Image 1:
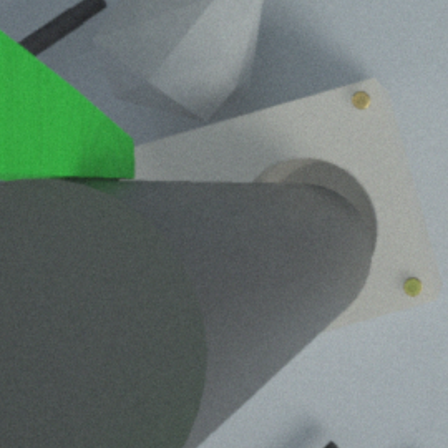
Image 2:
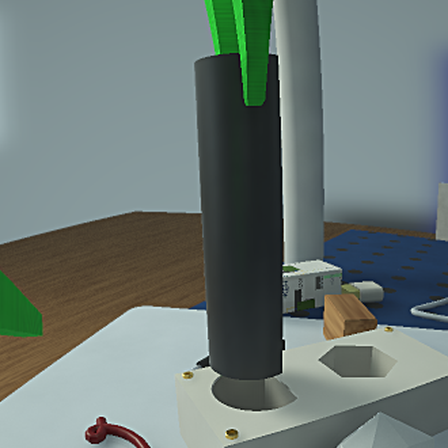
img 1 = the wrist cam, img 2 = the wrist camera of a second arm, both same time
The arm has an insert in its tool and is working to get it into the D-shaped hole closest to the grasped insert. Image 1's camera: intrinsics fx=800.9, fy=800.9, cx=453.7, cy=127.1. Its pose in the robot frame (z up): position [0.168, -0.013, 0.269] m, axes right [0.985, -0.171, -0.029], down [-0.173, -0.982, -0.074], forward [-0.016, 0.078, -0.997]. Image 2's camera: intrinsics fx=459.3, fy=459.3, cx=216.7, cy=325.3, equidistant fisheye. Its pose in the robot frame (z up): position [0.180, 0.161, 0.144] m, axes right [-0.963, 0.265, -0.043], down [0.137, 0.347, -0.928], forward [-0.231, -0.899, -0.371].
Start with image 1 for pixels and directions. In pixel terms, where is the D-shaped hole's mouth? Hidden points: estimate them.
(303, 229)

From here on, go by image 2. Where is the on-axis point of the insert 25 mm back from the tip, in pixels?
(249, 310)

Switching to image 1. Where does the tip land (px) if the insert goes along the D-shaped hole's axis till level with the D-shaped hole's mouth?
(310, 250)

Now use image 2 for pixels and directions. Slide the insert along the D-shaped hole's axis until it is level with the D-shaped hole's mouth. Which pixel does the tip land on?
(250, 381)

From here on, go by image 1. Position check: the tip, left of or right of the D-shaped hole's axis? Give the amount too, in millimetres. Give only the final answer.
2.0 mm right

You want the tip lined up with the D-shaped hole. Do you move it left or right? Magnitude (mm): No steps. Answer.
2.0 mm left

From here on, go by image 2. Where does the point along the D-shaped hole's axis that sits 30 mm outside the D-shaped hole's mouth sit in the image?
(256, 327)

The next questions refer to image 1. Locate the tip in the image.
(301, 254)

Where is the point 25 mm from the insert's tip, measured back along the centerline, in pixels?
(279, 262)

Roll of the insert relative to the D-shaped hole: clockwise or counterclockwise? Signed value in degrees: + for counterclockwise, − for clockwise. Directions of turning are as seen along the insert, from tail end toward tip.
-12.6

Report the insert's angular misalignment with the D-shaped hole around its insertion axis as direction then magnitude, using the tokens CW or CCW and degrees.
CW 12.6

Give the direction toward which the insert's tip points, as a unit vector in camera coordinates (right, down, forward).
[0.03, 0.07, 1.00]

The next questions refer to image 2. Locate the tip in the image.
(250, 360)

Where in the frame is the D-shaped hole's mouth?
(256, 386)

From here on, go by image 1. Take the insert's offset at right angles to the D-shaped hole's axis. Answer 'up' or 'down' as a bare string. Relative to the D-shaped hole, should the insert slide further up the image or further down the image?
up

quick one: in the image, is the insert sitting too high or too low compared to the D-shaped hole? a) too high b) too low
b

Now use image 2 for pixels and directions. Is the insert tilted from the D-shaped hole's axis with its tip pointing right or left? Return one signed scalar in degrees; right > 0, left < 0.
0.0

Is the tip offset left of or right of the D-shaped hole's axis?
left

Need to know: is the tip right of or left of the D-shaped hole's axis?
left
